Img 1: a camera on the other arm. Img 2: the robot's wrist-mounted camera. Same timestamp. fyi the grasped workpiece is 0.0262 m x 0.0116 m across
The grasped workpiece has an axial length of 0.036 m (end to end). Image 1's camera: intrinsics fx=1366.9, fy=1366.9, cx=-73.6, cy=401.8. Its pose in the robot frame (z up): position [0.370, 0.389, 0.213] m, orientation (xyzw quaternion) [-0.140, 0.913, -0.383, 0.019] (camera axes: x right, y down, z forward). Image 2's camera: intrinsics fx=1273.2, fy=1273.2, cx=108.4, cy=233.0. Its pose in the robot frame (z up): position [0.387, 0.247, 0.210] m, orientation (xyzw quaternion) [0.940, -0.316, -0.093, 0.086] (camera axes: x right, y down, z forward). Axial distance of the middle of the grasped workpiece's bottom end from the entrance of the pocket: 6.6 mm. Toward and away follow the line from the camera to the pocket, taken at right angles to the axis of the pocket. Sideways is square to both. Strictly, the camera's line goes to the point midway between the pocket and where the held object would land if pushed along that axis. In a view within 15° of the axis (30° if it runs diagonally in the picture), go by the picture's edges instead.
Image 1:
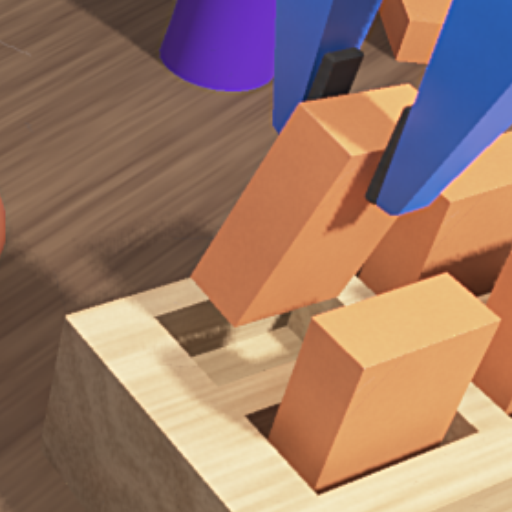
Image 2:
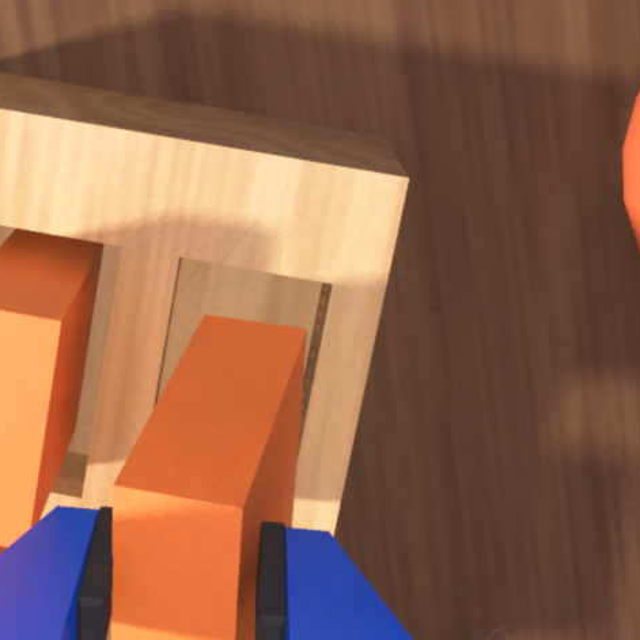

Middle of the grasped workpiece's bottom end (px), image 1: (265, 286)
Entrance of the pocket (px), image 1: (264, 324)
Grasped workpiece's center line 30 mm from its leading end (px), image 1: (362, 147)
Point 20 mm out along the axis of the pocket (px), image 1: (295, 230)
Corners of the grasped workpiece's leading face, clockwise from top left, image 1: (189, 277), (294, 249), (338, 296), (234, 328)
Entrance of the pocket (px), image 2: (231, 399)
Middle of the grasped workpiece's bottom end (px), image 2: (249, 423)
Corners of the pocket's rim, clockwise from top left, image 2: (179, 256), (332, 283), (281, 537), (136, 509)
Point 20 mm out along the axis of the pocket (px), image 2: (226, 465)
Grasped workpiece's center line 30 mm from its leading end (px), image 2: (187, 581)
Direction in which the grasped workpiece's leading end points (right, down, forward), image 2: [0.29, -0.37, 0.88]
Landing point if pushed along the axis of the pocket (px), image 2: (250, 403)
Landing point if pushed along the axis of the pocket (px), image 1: (256, 316)
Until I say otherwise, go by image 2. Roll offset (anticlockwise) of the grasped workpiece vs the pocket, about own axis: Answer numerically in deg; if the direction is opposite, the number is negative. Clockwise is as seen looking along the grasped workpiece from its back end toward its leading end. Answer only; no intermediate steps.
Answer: 6
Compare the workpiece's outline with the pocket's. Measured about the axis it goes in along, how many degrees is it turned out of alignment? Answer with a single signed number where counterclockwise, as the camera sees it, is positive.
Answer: +6 degrees
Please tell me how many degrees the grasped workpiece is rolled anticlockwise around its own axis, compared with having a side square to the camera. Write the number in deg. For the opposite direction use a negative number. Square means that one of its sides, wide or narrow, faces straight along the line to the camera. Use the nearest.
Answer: 15
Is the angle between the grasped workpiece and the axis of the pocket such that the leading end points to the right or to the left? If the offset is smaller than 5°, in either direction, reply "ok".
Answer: Right
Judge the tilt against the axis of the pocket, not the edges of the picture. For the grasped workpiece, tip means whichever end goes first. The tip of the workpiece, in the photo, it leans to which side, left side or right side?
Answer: right
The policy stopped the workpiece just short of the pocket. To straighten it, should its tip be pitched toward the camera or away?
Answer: Its tip should be pitched away from the camera.
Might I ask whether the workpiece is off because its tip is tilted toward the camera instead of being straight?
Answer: Yes
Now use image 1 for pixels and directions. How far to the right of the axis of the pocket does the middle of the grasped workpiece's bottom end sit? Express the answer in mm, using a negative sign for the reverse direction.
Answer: -1.7
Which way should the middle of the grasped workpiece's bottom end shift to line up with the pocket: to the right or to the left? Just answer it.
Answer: Right
